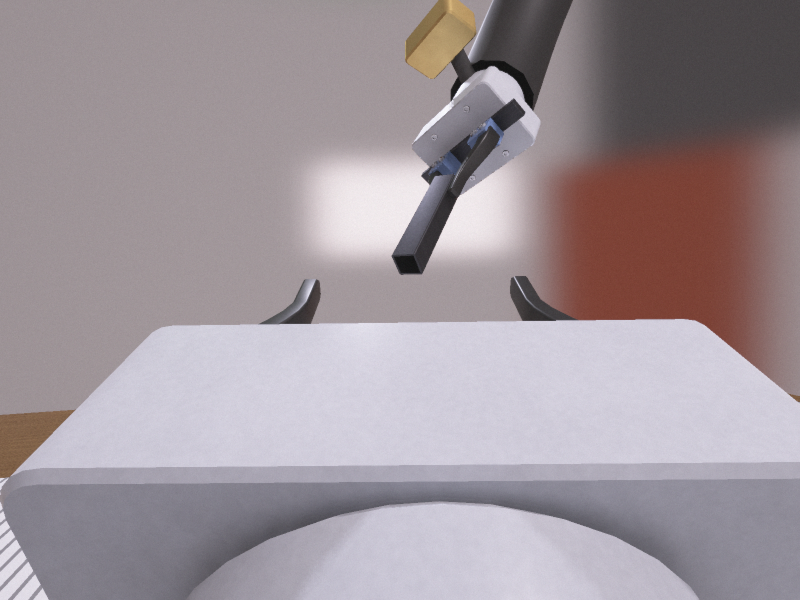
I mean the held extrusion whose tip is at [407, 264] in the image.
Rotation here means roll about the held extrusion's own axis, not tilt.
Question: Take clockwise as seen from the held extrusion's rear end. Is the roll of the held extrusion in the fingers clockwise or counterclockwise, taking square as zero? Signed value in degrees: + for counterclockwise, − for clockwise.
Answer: 28.6
